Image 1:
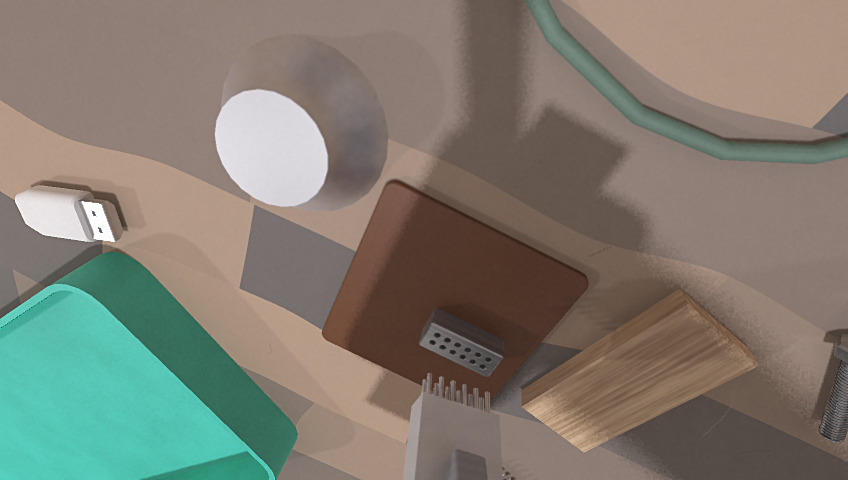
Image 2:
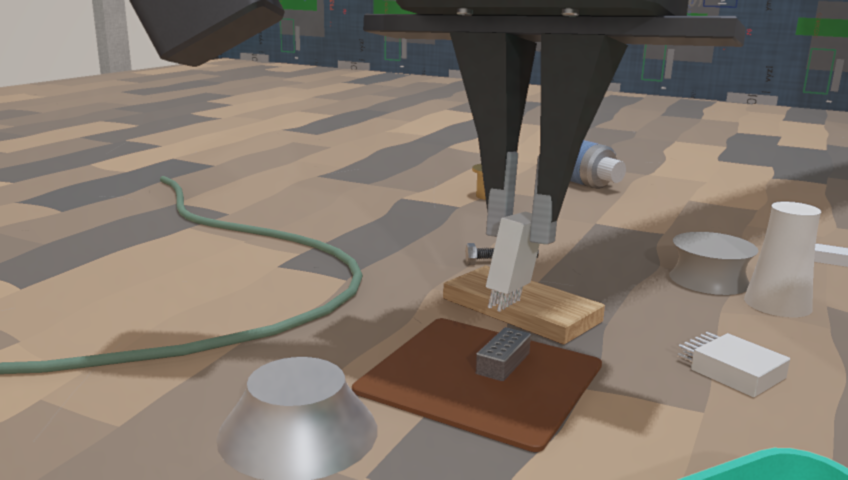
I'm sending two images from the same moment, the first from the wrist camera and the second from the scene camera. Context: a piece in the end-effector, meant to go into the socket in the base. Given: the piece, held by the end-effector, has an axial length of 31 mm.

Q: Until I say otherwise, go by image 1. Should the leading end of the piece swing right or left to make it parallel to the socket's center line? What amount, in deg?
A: 6 deg right
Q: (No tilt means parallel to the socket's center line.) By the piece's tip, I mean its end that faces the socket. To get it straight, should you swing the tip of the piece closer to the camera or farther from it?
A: farther
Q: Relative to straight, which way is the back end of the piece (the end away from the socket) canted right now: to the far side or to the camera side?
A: Far side
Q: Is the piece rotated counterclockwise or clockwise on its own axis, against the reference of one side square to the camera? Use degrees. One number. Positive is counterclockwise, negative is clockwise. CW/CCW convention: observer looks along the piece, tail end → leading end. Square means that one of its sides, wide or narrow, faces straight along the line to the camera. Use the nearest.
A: -24
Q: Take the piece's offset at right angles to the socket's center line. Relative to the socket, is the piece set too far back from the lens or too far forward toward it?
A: Too far forward toward the lens, 1.0 mm.
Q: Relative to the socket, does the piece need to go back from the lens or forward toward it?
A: Back from the lens, 1.0 mm.
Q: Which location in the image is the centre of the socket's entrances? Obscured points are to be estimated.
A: (460, 351)
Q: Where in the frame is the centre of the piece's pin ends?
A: (456, 386)
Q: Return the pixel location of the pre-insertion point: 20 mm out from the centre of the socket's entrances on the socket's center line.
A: (451, 403)
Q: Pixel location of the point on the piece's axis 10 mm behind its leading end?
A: (455, 421)
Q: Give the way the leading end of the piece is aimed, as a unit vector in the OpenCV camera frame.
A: [0.09, -0.63, 0.77]
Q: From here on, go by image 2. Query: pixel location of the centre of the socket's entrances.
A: (504, 342)
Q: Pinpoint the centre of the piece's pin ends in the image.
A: (504, 303)
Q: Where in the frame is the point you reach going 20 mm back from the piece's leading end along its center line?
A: (517, 249)
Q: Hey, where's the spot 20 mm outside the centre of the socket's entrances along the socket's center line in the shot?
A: (507, 290)
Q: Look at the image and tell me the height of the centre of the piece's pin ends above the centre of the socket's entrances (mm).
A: 14.8
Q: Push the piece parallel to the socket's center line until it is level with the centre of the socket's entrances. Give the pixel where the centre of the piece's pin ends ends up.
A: (501, 341)
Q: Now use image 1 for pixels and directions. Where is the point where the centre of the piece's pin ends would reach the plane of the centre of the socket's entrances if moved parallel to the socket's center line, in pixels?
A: (462, 349)
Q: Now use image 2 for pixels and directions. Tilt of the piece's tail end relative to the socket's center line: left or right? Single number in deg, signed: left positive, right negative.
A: -9
